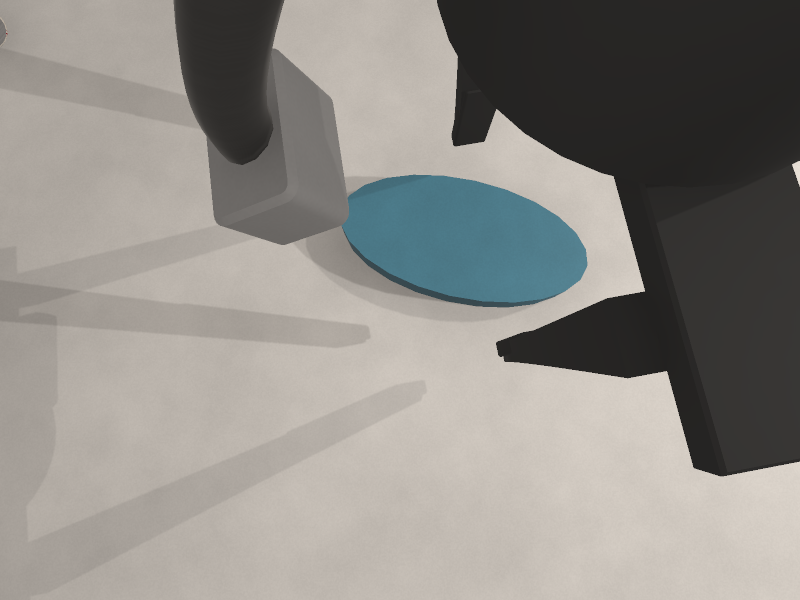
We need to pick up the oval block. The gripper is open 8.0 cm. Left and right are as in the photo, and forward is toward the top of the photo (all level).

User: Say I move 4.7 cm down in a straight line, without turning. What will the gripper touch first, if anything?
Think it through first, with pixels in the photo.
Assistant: Path of the gripper's tip: (490, 238) to (471, 266)
Height above the table: 3.2 cm to -1.5 cm
After 3.2 cm, a finger hits the table at (446, 179).
Answer: The table
